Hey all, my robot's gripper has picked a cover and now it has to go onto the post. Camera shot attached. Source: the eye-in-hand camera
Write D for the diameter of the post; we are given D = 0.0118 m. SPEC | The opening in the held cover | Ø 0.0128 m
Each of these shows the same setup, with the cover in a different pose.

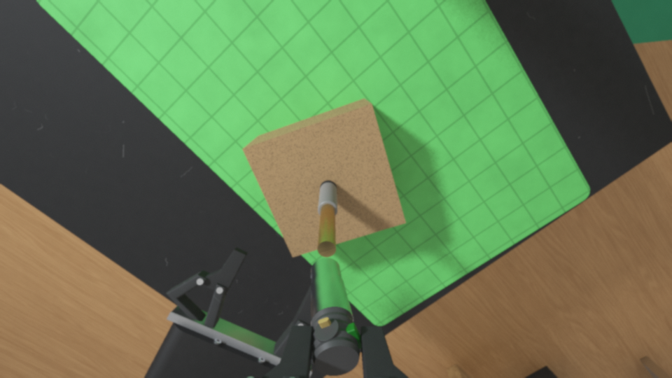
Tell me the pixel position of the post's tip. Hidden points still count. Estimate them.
(326, 249)
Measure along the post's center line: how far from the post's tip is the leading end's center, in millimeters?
14.4 mm

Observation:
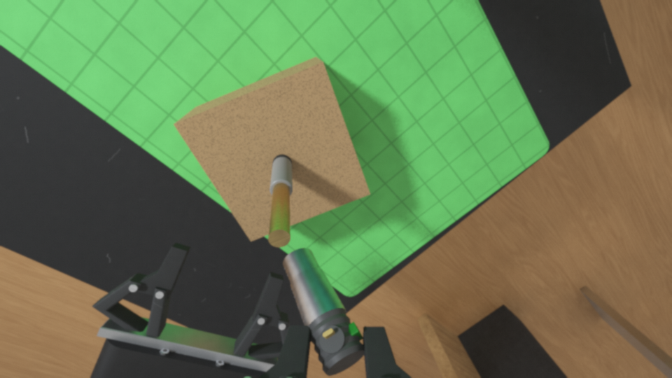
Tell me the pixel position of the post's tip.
(279, 238)
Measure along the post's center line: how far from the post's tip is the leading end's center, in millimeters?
3.5 mm

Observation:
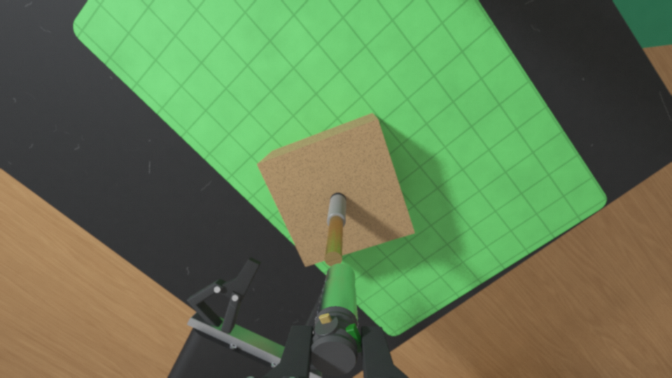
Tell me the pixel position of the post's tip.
(333, 259)
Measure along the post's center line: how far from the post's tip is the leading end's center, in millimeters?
21.0 mm

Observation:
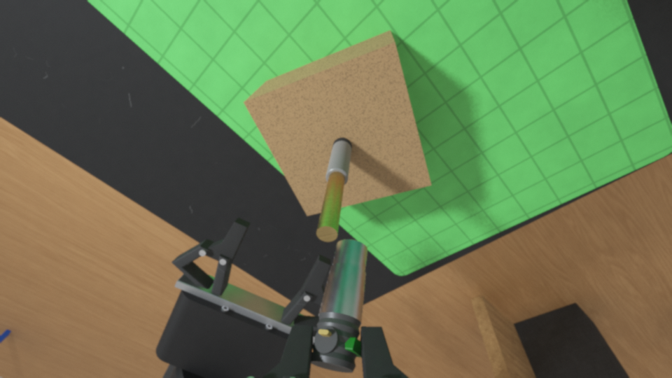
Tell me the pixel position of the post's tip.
(326, 234)
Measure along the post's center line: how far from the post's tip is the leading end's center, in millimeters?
4.1 mm

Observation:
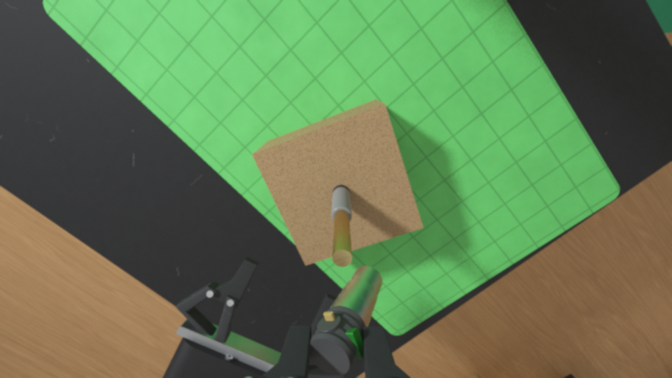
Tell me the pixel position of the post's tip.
(342, 258)
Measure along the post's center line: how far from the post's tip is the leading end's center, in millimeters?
4.7 mm

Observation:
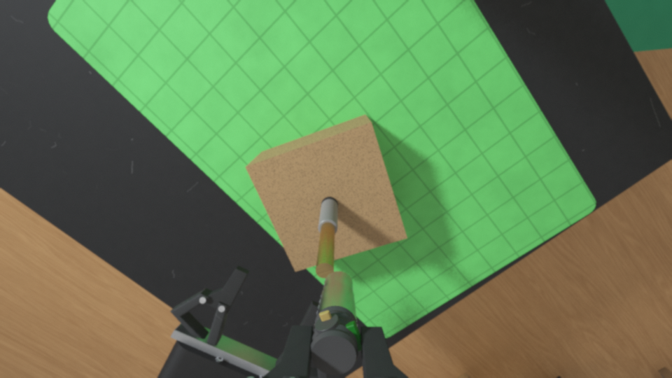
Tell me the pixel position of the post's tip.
(324, 270)
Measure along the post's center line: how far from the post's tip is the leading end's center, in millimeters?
12.6 mm

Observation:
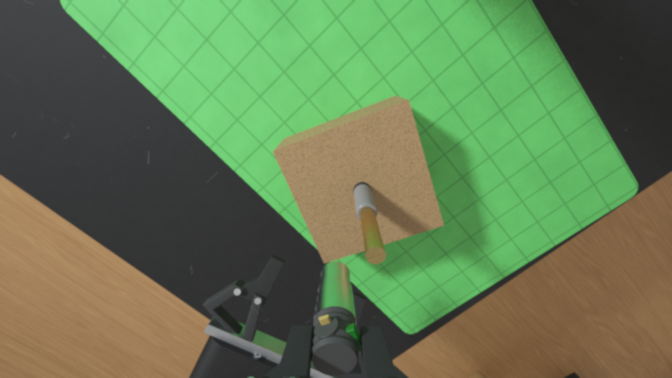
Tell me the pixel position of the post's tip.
(375, 255)
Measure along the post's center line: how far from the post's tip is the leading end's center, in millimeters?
0.2 mm

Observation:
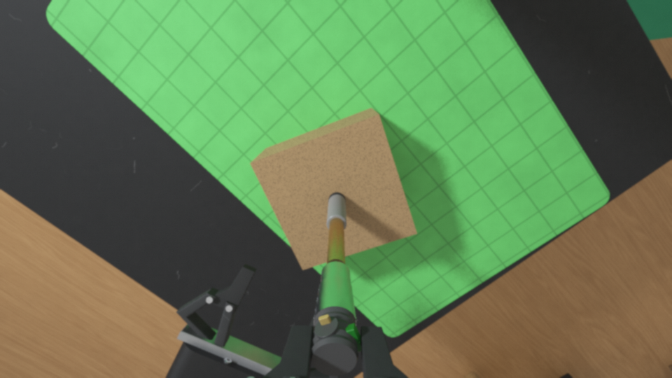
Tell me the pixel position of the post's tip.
(335, 267)
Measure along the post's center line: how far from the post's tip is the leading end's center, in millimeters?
6.5 mm
